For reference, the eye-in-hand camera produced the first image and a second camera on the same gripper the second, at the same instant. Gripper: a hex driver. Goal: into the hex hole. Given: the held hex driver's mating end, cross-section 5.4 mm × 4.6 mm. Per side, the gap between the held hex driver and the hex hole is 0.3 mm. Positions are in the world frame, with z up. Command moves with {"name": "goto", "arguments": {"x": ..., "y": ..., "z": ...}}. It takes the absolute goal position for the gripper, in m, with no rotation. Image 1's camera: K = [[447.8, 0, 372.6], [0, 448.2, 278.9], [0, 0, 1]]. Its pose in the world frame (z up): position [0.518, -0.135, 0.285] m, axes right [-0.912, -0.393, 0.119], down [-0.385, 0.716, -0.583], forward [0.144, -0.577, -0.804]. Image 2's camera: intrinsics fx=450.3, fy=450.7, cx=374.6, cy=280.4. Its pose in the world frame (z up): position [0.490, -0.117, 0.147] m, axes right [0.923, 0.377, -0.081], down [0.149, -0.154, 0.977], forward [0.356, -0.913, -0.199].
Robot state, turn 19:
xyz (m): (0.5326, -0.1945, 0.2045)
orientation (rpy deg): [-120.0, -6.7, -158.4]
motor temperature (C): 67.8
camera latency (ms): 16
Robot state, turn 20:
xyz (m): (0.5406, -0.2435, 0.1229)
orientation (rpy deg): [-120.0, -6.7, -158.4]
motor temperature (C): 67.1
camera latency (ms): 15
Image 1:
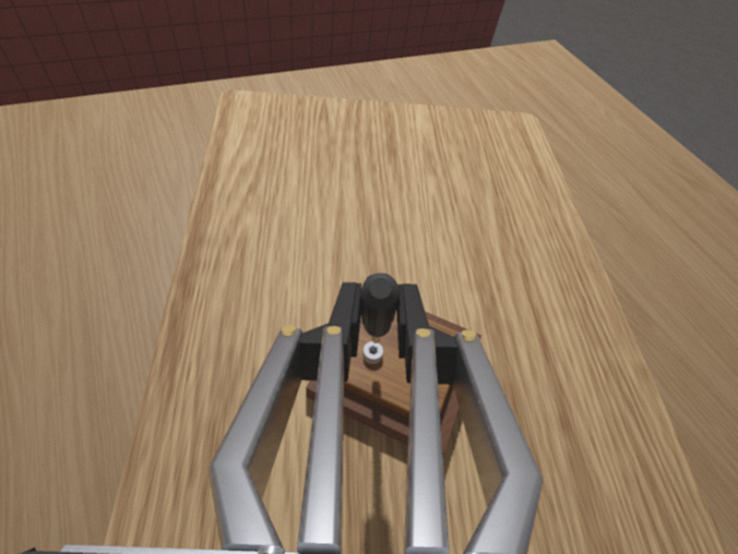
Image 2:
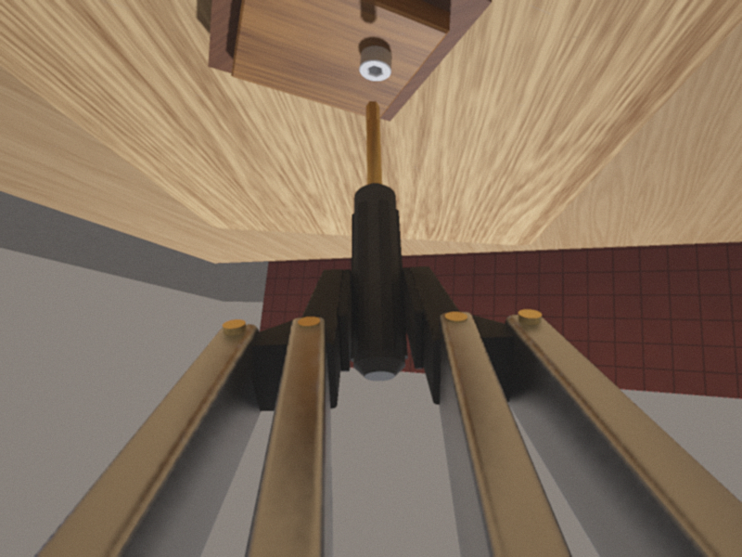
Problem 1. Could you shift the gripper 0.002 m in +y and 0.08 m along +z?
{"name": "goto", "arguments": {"x": 0.5406, "y": -0.2415, "z": 0.2029}}
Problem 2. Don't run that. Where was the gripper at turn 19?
(0.5326, -0.1945, 0.2045)
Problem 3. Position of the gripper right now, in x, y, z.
(0.5406, -0.2435, 0.1229)
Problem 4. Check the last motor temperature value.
67.1 C
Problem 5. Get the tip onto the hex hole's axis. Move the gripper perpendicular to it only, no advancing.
{"name": "goto", "arguments": {"x": 0.5407, "y": -0.2444, "z": 0.1229}}
